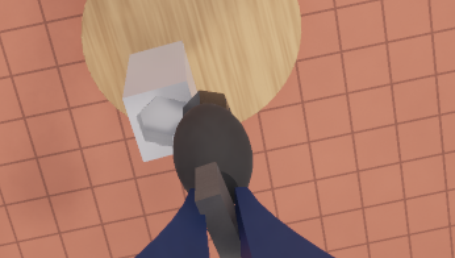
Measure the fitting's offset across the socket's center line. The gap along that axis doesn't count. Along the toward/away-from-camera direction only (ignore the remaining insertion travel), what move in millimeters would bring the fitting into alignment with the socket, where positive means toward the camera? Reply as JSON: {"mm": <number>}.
{"mm": -3.6}

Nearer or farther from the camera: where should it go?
farther

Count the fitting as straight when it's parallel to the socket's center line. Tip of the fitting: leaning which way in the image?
Right

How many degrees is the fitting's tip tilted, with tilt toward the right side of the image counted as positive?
2°

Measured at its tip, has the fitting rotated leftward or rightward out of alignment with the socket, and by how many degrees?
Rightward, 2°

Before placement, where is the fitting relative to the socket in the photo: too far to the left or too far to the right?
It's too far to the right.

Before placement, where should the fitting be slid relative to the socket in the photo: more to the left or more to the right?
It should be slid more to the left.

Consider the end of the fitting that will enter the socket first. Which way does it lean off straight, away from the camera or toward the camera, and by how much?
Toward the camera, 3°

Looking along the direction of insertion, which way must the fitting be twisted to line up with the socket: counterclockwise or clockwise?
clockwise
